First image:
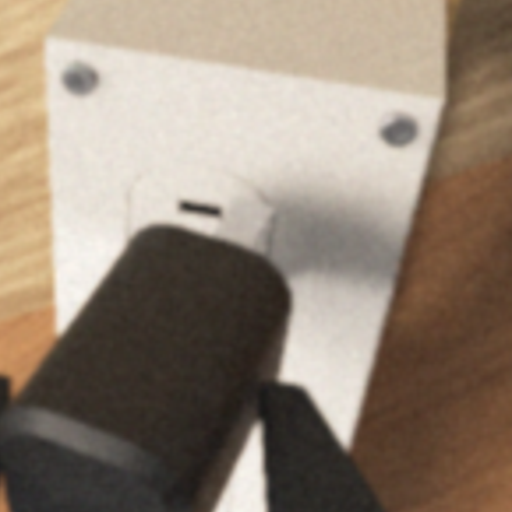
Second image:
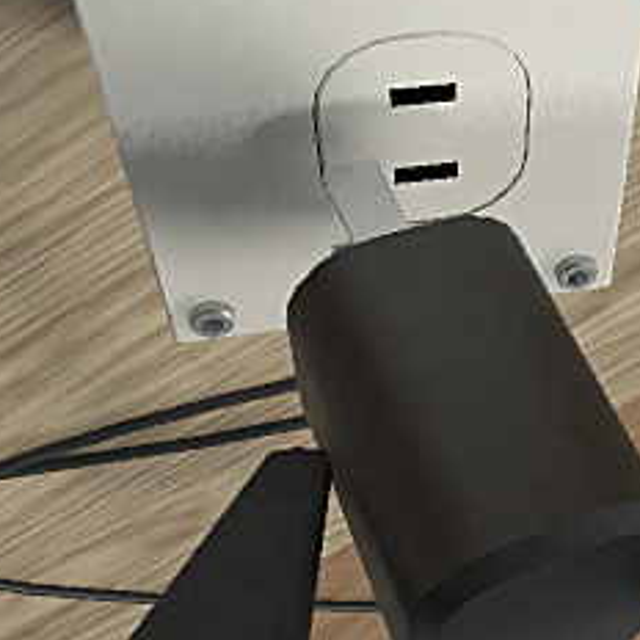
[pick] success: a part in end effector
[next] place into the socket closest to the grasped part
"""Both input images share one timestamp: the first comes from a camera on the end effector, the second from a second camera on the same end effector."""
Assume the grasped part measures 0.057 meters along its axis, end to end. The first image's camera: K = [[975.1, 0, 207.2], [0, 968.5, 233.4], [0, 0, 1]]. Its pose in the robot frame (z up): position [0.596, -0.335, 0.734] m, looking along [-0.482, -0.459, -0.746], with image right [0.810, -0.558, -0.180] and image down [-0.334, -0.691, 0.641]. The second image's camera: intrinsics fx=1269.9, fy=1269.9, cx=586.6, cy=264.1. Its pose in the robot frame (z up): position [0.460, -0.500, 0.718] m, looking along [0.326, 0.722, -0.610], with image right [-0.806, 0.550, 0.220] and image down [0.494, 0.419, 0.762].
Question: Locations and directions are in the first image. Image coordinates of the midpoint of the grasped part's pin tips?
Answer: (251, 234)

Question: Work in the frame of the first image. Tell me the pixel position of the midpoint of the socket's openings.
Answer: (197, 237)

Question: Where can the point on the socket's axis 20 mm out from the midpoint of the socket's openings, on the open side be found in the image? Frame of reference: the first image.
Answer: (173, 320)

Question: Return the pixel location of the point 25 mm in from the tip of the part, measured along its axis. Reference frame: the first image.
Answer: (190, 338)

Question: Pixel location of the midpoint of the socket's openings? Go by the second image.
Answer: (424, 135)

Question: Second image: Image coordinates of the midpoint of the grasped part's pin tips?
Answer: (352, 204)

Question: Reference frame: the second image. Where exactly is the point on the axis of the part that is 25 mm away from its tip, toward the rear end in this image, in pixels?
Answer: (427, 366)

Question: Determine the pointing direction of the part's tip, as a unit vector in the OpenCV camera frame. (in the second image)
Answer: [-0.42, -0.71, 0.57]

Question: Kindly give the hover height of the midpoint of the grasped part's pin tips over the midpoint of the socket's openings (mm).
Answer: 3.9

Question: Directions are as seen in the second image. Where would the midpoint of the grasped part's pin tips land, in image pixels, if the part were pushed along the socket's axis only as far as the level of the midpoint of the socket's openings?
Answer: (349, 180)

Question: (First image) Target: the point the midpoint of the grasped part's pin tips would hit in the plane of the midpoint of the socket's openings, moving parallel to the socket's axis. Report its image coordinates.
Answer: (255, 218)

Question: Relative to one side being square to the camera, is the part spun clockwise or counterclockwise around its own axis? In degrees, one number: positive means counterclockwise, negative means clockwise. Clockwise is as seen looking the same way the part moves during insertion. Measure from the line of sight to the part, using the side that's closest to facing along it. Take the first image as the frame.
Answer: 17

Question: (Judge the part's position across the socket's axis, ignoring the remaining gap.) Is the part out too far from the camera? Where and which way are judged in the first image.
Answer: No

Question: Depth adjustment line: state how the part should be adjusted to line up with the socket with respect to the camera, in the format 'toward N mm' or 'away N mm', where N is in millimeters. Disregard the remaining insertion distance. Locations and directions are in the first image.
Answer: away 7.2 mm

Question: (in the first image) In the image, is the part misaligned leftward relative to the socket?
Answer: No

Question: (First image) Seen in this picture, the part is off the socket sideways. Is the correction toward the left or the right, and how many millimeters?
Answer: Toward the left, 8.4 mm

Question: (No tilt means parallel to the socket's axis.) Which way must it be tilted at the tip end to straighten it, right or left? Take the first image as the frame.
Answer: left
